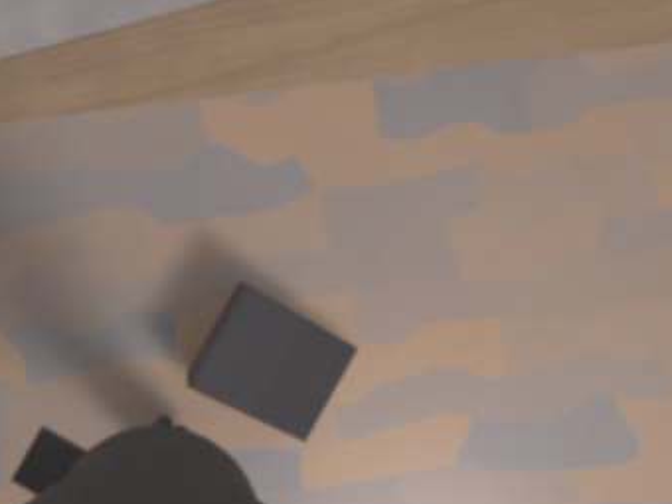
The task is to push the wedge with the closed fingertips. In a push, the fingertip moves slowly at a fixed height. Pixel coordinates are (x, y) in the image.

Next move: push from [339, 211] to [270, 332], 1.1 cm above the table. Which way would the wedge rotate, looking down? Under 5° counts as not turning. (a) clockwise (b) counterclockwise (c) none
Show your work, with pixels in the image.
In the image, it goes mostly down.
The center of mass is at [257, 354].
The push's line passes through the center of mass.
Pushing down, through the center of mass, slides it with almost no turn.
Answer: c
